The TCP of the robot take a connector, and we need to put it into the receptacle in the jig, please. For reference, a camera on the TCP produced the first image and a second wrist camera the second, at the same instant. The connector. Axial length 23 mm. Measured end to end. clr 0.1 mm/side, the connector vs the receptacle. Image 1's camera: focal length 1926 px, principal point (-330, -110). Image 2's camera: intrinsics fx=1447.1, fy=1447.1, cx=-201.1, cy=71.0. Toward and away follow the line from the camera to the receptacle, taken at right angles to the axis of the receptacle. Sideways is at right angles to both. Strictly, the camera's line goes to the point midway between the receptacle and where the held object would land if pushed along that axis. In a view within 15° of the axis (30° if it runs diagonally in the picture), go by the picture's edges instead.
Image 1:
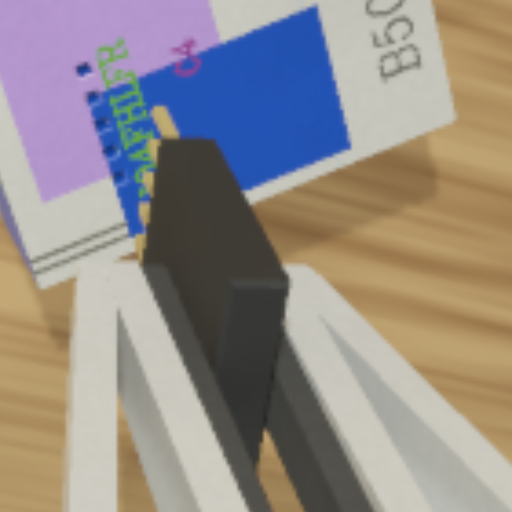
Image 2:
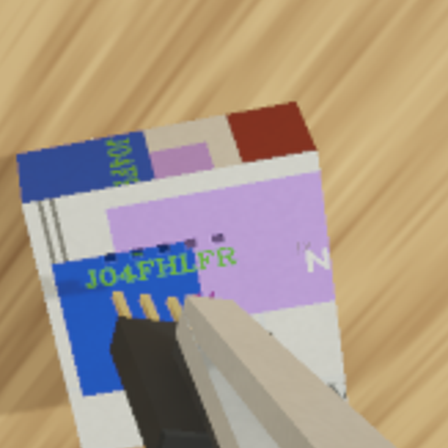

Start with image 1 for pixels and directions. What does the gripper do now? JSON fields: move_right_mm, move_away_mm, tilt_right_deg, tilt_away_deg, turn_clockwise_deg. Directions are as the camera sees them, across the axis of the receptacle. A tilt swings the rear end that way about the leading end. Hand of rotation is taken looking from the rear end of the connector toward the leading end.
{"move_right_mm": -0.7, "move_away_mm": -0.5, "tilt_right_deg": 5, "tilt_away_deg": 8, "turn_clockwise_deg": -22}
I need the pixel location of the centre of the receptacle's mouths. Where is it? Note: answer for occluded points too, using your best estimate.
(102, 125)
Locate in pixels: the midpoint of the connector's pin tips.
(148, 175)
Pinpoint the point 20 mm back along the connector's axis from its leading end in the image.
(229, 351)
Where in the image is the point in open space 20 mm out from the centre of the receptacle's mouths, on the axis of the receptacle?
(218, 298)
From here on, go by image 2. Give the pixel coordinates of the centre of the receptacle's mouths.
(163, 249)
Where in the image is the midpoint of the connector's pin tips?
(171, 300)
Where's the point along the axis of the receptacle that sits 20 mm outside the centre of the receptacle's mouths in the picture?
(199, 397)
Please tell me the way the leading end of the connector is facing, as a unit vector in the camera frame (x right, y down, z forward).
[-0.01, -0.38, 0.92]
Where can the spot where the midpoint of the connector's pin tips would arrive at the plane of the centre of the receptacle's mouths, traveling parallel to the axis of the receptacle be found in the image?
(160, 256)
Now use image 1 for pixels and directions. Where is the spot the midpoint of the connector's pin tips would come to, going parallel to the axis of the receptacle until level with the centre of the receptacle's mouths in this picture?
(114, 125)
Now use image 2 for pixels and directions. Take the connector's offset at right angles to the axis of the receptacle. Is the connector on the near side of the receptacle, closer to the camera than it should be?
No
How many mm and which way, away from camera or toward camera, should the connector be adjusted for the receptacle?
1 mm toward the camera.
